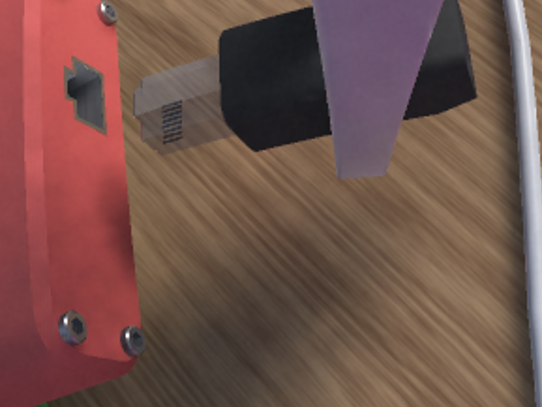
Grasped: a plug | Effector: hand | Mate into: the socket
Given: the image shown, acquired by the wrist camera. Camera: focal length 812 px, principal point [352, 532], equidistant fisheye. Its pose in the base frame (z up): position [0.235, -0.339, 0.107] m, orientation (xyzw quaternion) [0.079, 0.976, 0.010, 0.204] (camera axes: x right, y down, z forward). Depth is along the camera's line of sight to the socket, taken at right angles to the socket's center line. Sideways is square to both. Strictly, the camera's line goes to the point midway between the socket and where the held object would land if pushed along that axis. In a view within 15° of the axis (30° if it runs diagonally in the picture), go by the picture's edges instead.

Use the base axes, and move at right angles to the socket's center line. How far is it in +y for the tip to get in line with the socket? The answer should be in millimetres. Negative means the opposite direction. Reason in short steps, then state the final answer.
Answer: Move down in the image ≈ -8.3 mm, along [0.00, 0.78, -0.63]
Move away from the camera ≈ 7.0 mm, along [0.00, -0.63, -0.78]
y: -8.3 × 0.78 + 7.0 × -0.63 = -10.9 mm
So: -10.9
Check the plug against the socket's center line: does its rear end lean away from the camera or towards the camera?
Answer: Away
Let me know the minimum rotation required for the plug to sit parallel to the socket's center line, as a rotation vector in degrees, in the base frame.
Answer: [0, 7, 4]
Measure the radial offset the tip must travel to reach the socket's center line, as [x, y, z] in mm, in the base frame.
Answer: [0.0, -10.8, -0.3]
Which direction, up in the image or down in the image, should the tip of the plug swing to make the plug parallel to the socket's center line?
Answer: Down
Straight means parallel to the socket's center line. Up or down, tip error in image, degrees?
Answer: Up 8°
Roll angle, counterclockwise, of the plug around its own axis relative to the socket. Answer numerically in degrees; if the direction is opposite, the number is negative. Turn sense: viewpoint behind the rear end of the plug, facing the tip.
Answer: -1
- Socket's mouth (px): [89, 95]
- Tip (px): [150, 117]
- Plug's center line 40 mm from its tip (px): [397, 54]
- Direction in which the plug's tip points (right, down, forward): [-0.96, 0.08, 0.28]
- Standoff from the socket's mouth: 12.4 mm
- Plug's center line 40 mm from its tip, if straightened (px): [383, 20]
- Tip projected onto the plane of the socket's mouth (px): [90, 147]
